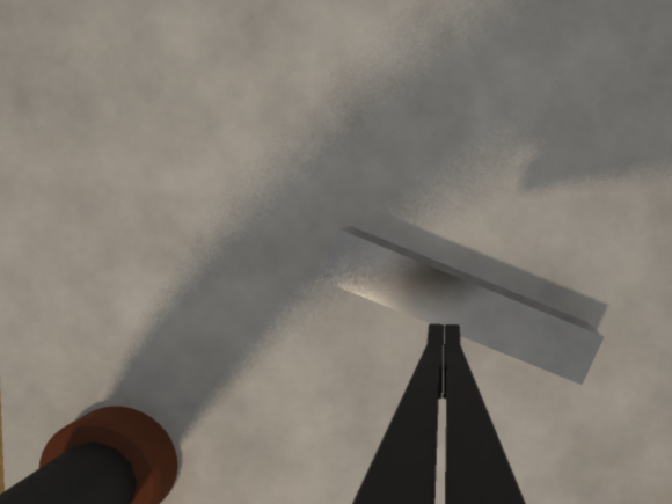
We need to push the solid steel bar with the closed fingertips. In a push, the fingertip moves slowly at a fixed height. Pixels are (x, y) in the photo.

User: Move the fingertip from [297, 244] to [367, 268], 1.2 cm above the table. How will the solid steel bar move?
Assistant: It slides along with almost no turn.
